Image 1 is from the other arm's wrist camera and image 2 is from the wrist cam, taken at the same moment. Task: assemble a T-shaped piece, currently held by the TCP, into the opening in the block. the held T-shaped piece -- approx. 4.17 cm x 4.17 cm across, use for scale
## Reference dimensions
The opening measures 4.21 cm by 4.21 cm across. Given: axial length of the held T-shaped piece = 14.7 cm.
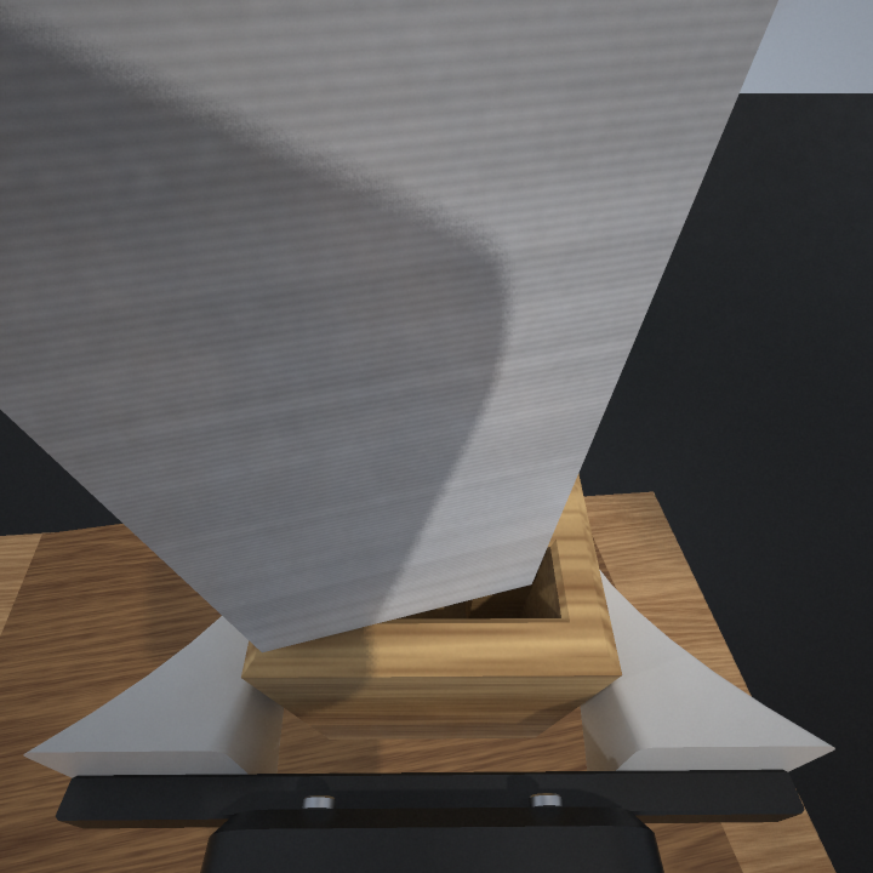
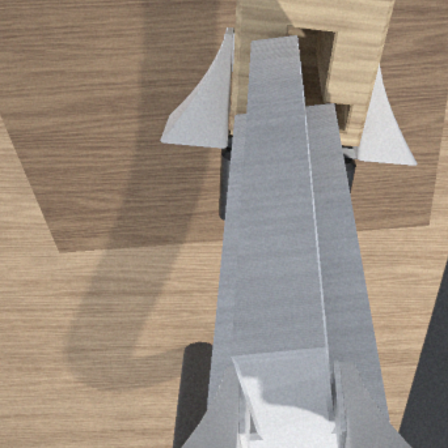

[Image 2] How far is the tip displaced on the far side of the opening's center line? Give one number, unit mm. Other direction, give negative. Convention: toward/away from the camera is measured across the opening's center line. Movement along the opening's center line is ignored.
+0.3
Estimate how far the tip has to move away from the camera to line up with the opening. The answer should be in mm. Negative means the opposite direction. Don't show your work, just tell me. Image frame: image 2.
-0.3
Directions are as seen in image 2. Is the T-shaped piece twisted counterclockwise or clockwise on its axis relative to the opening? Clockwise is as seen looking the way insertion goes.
Counterclockwise
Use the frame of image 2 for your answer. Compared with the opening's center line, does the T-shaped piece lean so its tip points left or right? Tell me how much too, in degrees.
0°
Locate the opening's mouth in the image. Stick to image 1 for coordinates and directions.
[431, 502]
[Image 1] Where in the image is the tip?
[379, 504]
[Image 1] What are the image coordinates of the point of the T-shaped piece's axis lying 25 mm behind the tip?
[362, 413]
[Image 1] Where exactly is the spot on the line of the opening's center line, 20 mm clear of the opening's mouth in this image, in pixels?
[431, 437]
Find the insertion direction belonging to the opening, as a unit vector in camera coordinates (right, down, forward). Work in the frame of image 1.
[-0.01, 0.61, 0.80]
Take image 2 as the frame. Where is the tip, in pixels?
[281, 88]
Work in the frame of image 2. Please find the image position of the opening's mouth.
[304, 81]
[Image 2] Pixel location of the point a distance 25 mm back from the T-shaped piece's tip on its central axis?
[282, 119]
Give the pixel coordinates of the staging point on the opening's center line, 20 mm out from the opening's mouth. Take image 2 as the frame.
[307, 106]
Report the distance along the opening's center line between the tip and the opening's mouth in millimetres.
3.1 mm
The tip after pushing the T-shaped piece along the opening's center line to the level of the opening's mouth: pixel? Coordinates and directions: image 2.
[281, 84]
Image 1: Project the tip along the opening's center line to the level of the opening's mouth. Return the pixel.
[380, 512]
